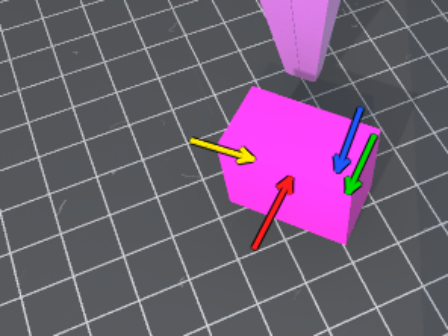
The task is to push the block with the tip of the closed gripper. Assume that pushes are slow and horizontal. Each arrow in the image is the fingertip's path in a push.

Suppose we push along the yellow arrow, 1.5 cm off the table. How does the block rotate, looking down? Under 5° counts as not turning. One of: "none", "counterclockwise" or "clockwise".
none

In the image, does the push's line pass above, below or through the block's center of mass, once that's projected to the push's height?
Through it

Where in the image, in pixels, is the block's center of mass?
(300, 167)

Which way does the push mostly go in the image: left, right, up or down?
right

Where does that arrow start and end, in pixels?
From (192, 140) to (252, 158)
